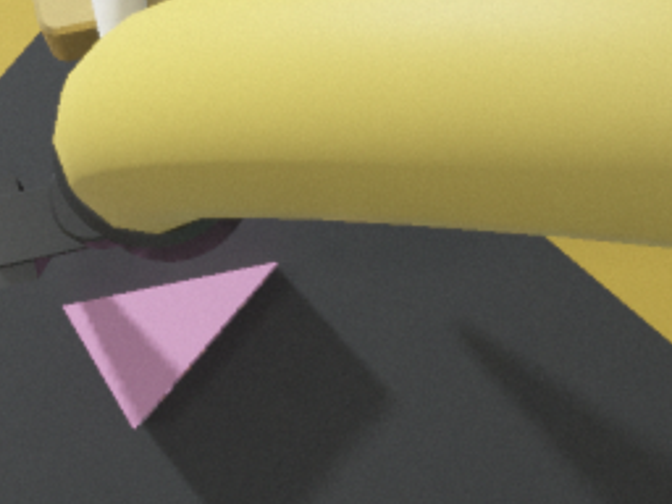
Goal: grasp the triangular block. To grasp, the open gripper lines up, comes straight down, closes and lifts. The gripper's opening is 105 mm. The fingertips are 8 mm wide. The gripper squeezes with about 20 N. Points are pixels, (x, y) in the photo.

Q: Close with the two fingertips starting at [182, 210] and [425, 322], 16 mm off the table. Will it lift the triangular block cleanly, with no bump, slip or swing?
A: No.
